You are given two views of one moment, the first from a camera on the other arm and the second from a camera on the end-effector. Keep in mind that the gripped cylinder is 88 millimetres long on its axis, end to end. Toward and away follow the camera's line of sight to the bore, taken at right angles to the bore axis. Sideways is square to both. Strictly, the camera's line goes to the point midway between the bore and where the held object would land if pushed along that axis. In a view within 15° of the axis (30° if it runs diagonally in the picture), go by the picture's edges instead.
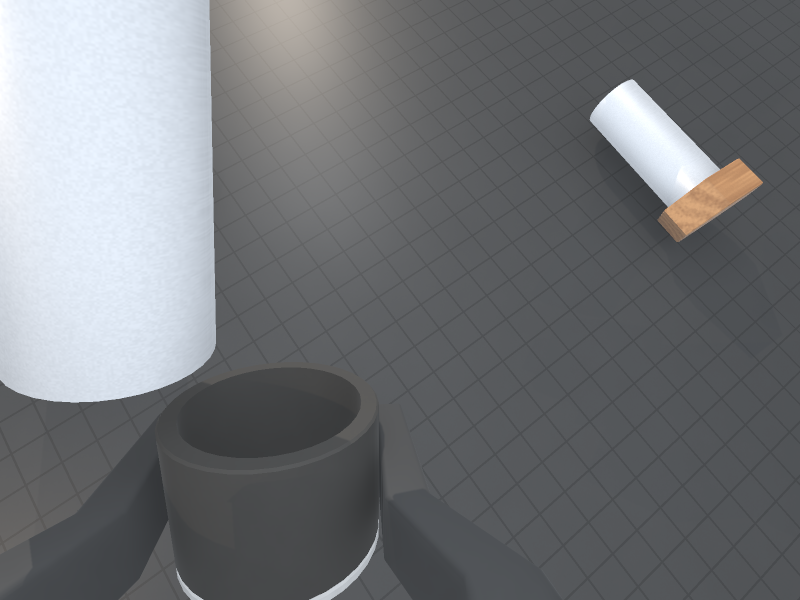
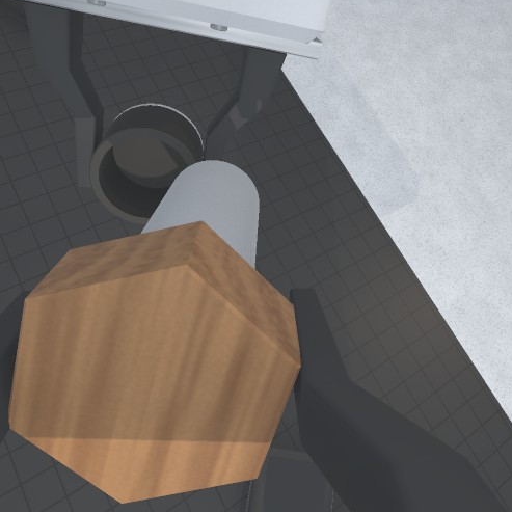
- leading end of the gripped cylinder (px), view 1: [116, 346]
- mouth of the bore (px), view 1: [273, 404]
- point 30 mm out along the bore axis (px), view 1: [260, 233]
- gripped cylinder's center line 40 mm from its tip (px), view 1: [85, 72]
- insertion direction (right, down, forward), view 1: [-0.01, 0.96, 0.28]
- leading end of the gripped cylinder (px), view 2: [214, 203]
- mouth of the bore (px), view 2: [145, 179]
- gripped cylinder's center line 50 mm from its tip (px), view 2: [189, 278]
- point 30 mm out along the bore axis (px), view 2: [130, 224]
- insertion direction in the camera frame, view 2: [-0.10, -0.48, 0.87]
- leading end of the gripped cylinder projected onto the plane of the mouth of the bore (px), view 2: [215, 187]
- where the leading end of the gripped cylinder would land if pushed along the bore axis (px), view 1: [128, 412]
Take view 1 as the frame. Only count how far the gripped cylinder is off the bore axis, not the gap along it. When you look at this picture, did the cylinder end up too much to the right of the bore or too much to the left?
left
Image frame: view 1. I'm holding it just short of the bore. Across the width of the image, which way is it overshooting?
To the left.
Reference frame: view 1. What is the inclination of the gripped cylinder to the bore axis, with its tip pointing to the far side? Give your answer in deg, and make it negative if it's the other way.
9.2
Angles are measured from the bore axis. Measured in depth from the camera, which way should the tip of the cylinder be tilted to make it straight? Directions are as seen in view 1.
Toward the camera
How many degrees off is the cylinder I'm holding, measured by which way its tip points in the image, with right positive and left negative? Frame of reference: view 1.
-3.7°
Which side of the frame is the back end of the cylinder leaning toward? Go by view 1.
Right
